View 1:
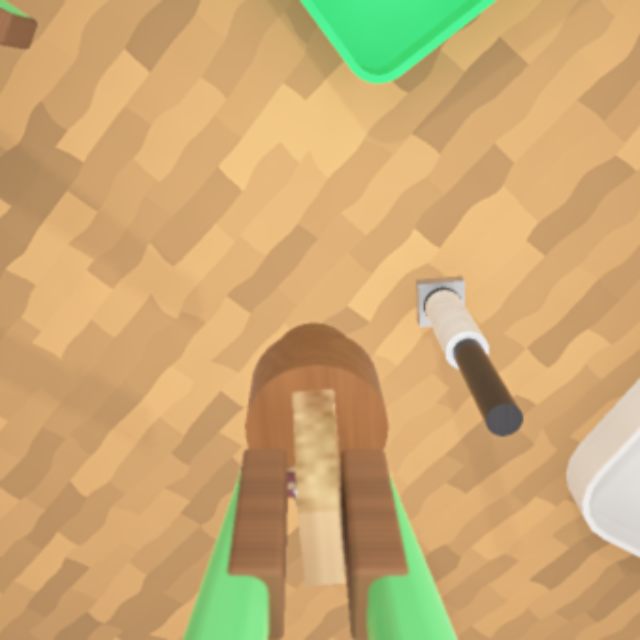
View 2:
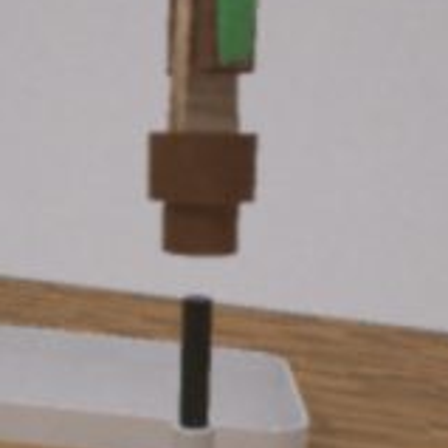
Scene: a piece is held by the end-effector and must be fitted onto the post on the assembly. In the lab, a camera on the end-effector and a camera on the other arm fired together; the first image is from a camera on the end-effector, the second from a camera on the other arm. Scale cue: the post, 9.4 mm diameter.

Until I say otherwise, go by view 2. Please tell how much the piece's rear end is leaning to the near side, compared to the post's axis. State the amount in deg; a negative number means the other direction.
0
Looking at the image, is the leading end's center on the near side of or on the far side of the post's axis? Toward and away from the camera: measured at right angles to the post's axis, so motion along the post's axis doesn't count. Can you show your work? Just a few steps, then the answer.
View 2: leading end at [199, 251], post at [197, 298]
View 1: leading end at [313, 361], post at [504, 420]
Let g be the gap along the axis, d the offset away from view 2's camera, and s the offset to the right in view 2
s ≈ 0.1 mm
In view 2 it looks 10.7 mm out along the axis: 0.98 g + 0.19 d = 10.7
In view 1 it looks -26.8 mm out along the axis: 0.57 g + 0.71 d + 0.42 s = -26.8
Solving: g = 21.6 mm, d = -55.2 mm
So: Near side
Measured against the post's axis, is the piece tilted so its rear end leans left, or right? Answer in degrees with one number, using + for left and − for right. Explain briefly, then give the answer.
Leading end at [199, 251]
30 mm back along its center line: [203, 117]
If it were straight, that would be at [203, 117]
The difference has a component of 0.3 px left
At about 4.47 px/mm, that's 0.3 / 4.47 = 0.1 mm
Its rear end leans asin(0.1 / 30) = 0° that way
So: 0
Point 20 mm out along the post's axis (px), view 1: [529, 467]
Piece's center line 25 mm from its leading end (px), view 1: [316, 424]
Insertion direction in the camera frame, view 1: [0.00, -0.33, 0.94]
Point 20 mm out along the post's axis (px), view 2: [199, 232]
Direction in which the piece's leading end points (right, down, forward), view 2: [-0.02, 0.99, 0.17]
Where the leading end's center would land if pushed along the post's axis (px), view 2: [196, 344]
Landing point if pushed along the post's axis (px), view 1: [312, 320]
